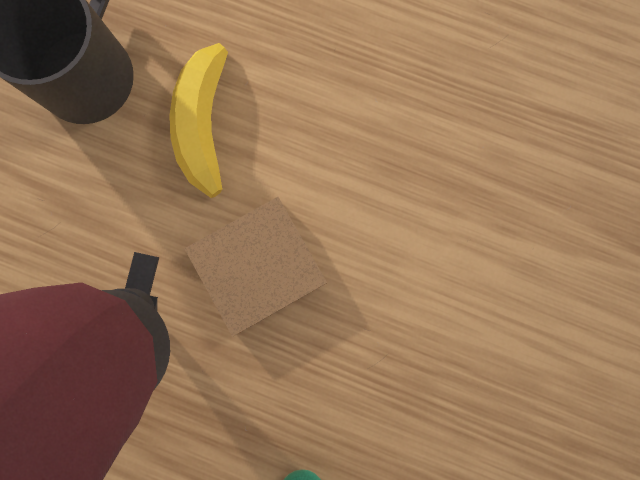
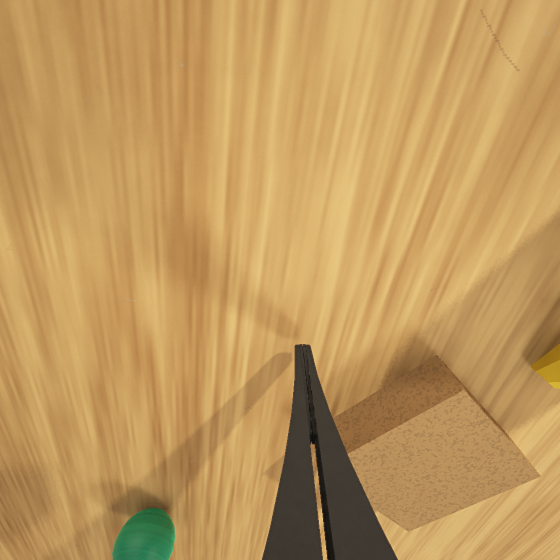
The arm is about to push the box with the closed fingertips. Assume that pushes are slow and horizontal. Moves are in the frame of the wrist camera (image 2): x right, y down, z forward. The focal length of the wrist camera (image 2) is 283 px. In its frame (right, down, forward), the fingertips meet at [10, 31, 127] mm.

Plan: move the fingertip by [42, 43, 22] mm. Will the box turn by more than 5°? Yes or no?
No

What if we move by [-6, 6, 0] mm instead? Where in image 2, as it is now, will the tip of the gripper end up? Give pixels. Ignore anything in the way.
[289, 362]
